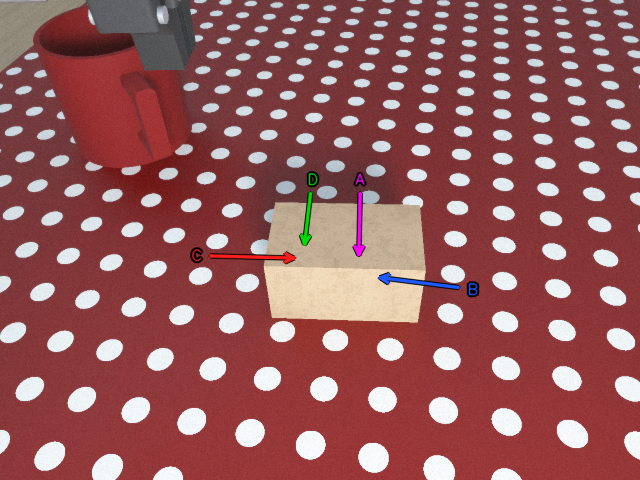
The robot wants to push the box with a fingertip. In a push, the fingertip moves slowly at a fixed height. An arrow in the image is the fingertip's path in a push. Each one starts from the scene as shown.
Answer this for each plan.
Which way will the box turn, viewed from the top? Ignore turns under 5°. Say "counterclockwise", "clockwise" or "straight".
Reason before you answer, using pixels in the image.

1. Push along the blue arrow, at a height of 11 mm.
Center of mass: (345, 261)
Path: (458, 287) to (380, 277)
The line of the push goes through the center of mass.
That leaves almost no lever to turn it.
Answer: straight

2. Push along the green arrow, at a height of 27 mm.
Center of mass: (345, 261)
Path: (310, 193) to (304, 243)
Looking along the push, its line passes 21 mm right of the center of mass.
Pushing on the right turns it counterclockwise.
Answer: counterclockwise
